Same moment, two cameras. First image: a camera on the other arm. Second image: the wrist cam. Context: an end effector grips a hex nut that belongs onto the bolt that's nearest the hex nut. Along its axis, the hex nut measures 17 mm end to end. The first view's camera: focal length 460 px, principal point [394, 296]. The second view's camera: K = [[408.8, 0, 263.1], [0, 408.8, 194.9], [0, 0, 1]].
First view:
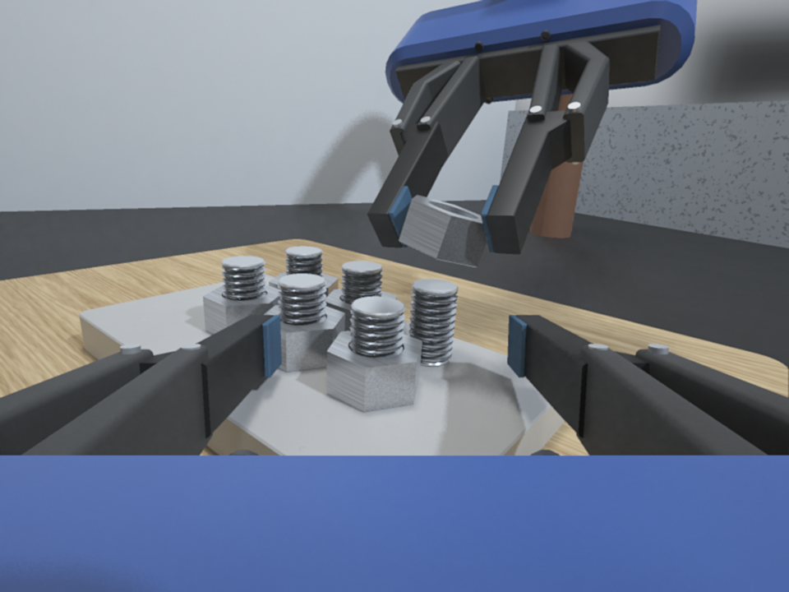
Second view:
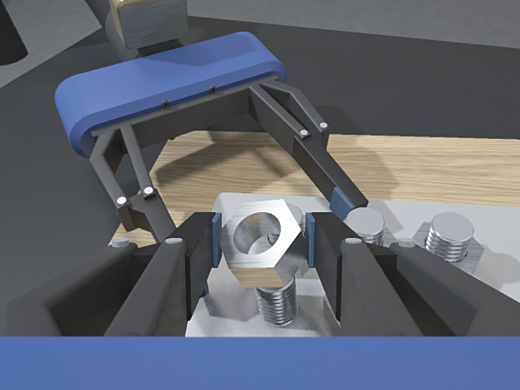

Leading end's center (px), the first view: [439, 249]
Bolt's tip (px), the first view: [435, 285]
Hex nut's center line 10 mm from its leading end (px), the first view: [447, 226]
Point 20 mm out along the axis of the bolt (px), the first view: [439, 237]
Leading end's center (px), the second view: [269, 253]
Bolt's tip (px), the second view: [273, 273]
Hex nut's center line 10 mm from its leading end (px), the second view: [262, 241]
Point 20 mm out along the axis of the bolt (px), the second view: [269, 246]
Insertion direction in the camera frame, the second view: [0.10, 0.71, 0.70]
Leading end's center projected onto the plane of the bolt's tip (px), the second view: [272, 273]
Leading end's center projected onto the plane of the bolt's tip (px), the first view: [436, 285]
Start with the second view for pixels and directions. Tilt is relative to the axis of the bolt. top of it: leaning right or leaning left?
left
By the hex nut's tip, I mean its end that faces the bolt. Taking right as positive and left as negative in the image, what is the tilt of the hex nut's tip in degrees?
14°
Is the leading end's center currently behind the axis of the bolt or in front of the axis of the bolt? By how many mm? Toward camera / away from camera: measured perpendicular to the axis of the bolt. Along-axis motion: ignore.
0.0 mm
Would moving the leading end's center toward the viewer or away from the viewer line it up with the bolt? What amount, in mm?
0.0 mm
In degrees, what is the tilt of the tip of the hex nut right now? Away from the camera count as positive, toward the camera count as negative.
+4°
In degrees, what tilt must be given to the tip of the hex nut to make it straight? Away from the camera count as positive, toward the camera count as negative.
-4°
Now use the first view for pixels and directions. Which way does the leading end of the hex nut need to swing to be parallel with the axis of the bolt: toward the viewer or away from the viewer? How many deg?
0 deg
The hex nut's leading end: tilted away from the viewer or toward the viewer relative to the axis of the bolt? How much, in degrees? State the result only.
0 deg
